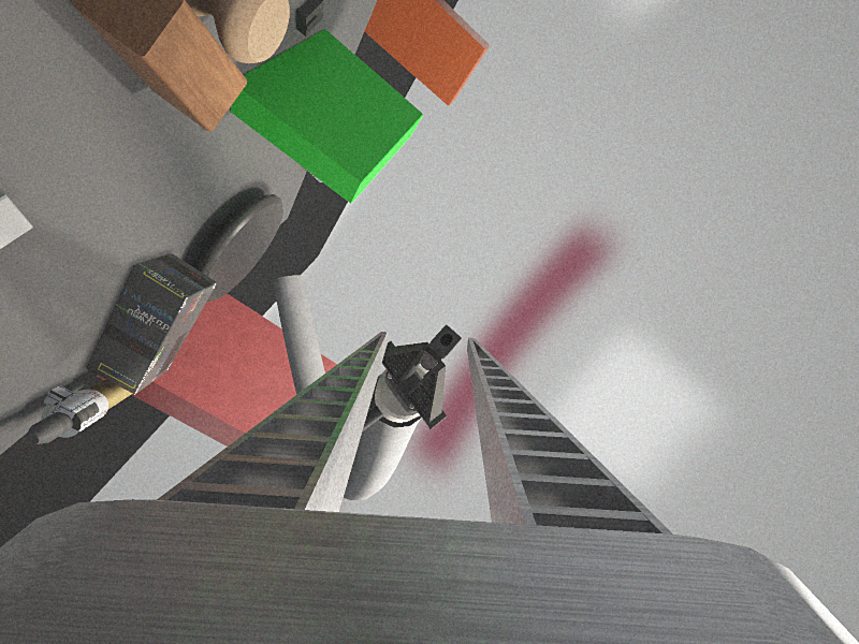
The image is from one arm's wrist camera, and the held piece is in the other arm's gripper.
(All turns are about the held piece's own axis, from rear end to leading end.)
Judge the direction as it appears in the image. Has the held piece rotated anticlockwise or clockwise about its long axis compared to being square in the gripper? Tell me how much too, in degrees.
Anticlockwise, 11 deg
